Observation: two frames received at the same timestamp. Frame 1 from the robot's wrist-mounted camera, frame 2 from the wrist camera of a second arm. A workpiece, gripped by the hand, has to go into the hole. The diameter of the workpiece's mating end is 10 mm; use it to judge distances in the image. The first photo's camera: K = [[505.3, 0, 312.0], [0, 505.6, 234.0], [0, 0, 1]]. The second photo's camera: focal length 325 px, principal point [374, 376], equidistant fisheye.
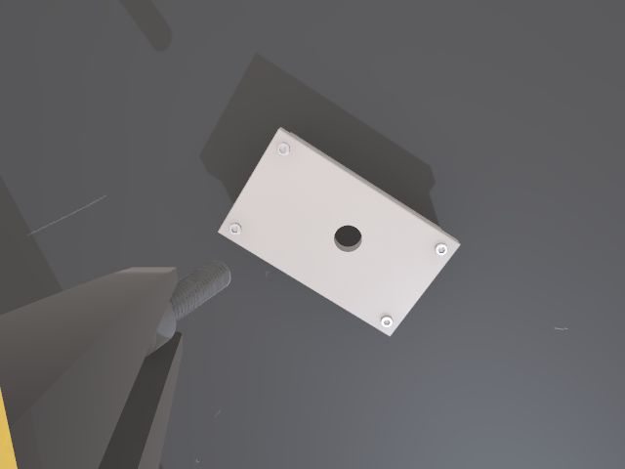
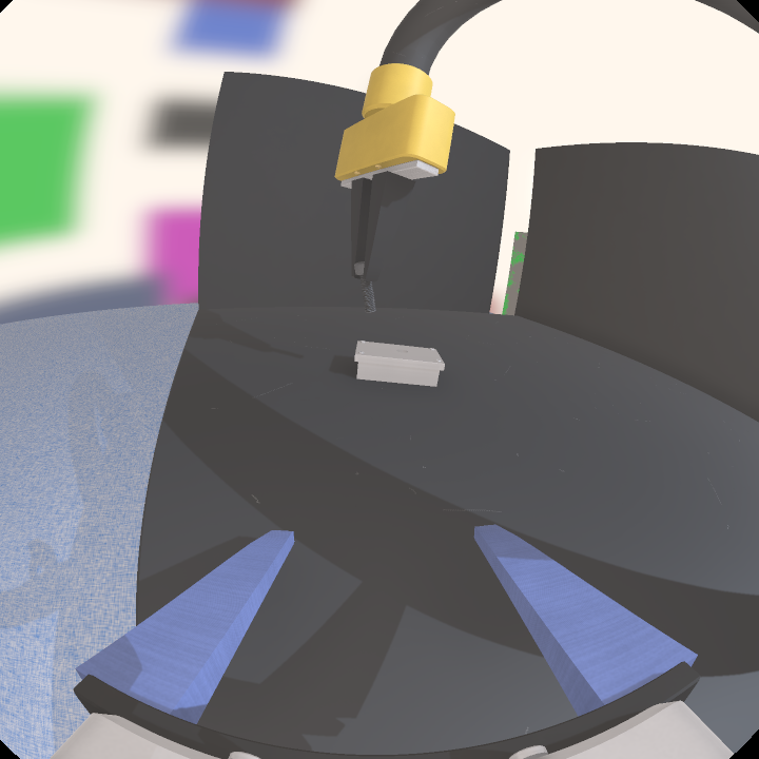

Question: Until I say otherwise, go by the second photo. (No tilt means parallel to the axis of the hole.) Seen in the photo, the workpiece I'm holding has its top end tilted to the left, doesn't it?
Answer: Yes
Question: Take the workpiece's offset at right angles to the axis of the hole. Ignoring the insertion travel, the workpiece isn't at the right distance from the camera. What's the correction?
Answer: Move it farther from the camera.
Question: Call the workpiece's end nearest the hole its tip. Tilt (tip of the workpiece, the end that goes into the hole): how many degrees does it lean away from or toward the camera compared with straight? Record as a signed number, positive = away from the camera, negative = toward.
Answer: 8.4°
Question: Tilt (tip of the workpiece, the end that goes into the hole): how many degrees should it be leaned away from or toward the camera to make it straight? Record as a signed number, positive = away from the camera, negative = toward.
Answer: -8.4°
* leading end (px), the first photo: [218, 274]
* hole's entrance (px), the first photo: [348, 238]
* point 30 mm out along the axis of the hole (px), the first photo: [347, 265]
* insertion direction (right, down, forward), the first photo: [0.07, -0.29, 0.95]
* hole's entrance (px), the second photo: [402, 351]
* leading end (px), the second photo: [370, 311]
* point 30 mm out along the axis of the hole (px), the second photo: [406, 321]
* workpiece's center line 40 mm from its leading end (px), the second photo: [363, 267]
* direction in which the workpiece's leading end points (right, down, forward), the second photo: [0.14, 0.87, 0.47]
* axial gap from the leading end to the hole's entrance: 0.0405 m
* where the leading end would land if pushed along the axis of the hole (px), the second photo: [366, 354]
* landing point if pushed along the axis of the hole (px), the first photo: [243, 237]
